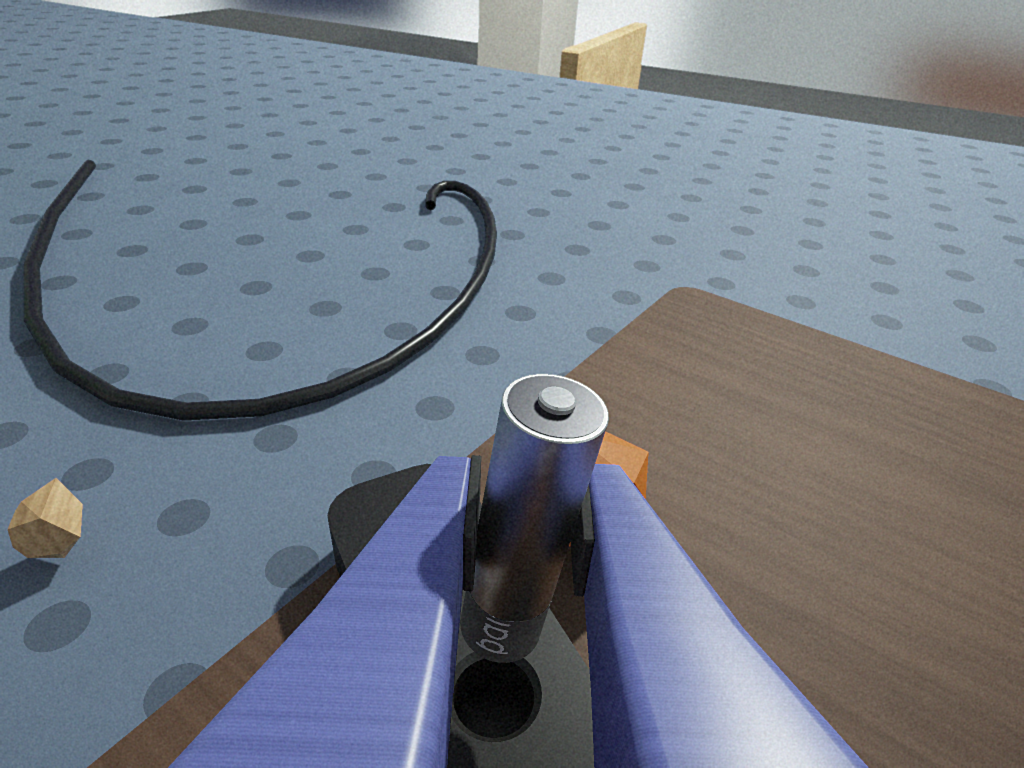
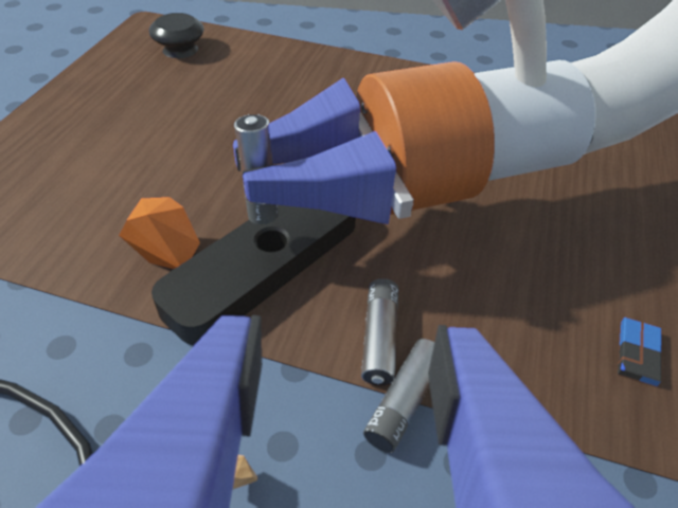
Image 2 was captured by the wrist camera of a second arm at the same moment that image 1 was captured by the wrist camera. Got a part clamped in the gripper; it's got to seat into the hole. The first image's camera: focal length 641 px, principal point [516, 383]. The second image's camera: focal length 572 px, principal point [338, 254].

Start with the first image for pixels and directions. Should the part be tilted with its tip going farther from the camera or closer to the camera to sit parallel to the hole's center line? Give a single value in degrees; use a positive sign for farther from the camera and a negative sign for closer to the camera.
1

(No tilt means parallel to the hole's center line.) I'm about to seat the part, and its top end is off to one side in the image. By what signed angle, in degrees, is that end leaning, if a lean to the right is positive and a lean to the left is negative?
6°

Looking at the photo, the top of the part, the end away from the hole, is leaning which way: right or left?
right

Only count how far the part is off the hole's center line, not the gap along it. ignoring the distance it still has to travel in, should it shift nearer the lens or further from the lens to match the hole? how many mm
nearer the lens, 3 mm
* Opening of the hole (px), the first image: [494, 692]
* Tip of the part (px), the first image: [500, 625]
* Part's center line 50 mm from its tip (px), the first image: [556, 404]
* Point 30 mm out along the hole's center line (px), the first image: [500, 594]
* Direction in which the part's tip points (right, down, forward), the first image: [-0.16, 0.80, 0.58]
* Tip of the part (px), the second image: [263, 215]
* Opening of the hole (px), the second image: [271, 239]
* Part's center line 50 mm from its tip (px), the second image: [251, 122]
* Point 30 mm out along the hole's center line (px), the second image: [268, 194]
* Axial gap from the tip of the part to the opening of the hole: 17 mm
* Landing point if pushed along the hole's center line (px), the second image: [265, 239]
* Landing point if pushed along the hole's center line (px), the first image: [496, 676]

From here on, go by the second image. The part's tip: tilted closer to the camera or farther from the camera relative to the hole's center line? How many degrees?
Closer, 6°
